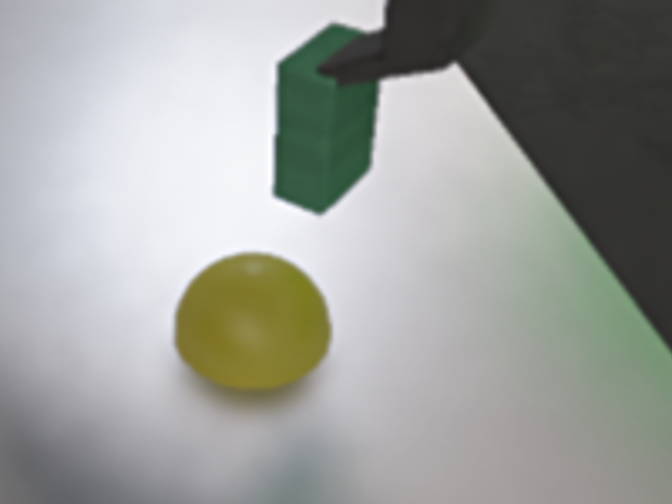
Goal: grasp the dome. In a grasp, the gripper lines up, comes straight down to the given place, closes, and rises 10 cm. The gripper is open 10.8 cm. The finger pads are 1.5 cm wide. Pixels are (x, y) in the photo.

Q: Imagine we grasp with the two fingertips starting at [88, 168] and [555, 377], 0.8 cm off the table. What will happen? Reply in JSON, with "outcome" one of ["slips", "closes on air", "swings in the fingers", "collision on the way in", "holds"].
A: {"outcome": "slips"}
